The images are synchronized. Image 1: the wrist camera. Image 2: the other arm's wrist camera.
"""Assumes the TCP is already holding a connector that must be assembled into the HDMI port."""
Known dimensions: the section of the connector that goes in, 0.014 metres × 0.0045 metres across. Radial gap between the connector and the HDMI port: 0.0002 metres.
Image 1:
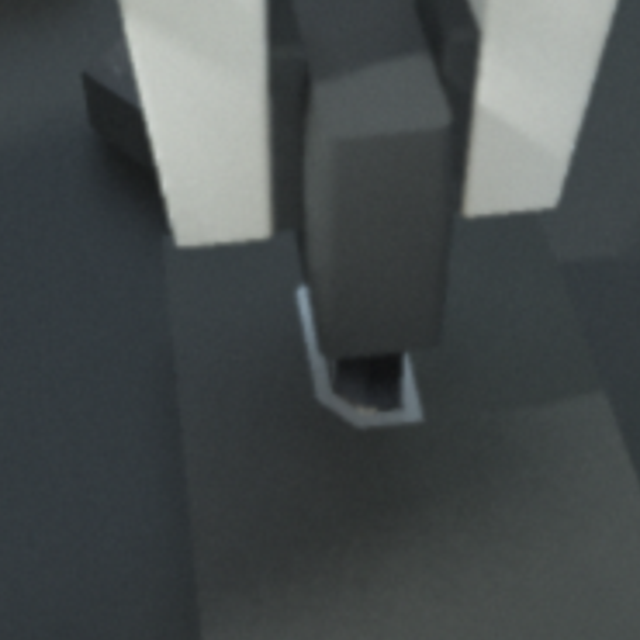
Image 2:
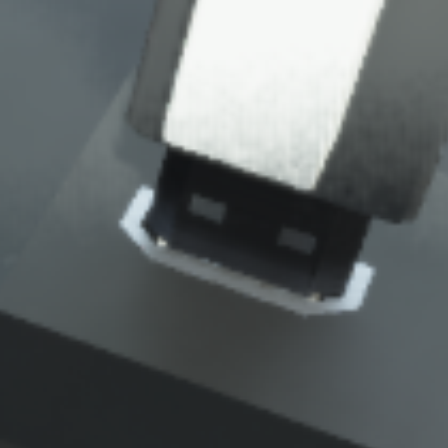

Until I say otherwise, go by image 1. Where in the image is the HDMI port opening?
(354,338)
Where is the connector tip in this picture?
(354,338)
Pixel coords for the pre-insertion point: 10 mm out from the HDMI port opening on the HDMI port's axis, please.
(357,247)
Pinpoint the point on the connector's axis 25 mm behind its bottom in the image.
(362,78)
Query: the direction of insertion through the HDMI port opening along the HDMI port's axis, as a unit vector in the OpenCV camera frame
[0.06, 0.68, 0.73]
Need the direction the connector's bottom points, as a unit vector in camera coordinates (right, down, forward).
[0.06, 0.68, 0.73]
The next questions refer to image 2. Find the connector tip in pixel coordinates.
(245,255)
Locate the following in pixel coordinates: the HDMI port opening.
(242,257)
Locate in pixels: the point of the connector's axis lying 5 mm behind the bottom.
(264,196)
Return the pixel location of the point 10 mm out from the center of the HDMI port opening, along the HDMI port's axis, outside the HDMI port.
(281,135)
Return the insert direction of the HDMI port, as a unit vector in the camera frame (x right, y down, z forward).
[-0.11, 0.69, 0.72]
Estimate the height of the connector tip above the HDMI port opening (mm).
0.2 mm
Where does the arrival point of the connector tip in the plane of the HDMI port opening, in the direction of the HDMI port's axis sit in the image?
(244,257)
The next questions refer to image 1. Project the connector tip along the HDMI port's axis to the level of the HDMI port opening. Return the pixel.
(354,340)
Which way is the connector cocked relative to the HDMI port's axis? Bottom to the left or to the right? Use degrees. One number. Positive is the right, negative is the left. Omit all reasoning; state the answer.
0
